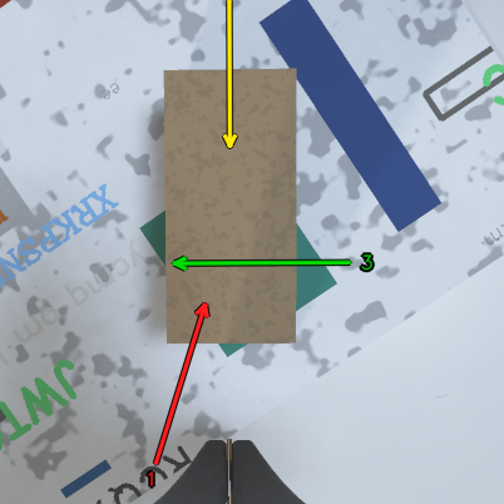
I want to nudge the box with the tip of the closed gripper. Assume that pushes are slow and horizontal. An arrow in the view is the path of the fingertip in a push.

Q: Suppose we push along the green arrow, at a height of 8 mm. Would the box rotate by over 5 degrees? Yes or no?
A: Yes
